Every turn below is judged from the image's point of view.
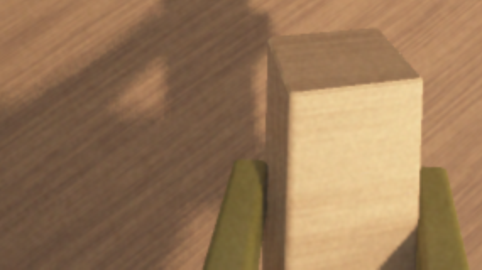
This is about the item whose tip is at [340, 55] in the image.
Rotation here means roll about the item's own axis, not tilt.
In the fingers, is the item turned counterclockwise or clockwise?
counterclockwise
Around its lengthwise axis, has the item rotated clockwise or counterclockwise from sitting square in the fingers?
counterclockwise
